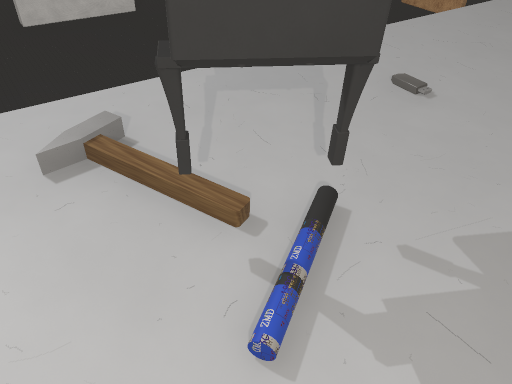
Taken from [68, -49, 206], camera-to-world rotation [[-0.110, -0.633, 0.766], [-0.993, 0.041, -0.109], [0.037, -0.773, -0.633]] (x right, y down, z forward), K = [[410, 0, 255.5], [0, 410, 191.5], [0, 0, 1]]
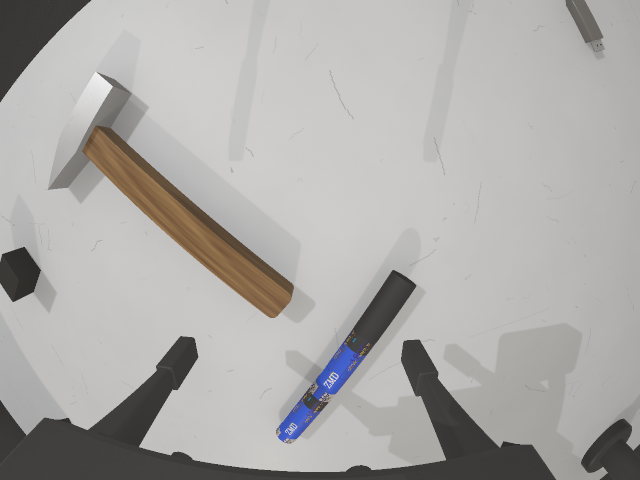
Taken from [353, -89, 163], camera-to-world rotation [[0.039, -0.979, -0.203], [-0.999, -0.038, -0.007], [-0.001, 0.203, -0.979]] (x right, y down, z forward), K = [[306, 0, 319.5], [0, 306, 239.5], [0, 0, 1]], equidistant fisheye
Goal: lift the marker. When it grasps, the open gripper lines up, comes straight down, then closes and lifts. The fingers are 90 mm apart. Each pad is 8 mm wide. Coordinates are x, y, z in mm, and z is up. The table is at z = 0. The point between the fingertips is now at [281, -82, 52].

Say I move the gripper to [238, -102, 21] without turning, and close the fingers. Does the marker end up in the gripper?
No.

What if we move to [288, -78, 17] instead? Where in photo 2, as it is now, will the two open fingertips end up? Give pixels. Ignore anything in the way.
[212, 302] and [380, 304]

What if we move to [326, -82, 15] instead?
[216, 231] and [393, 231]
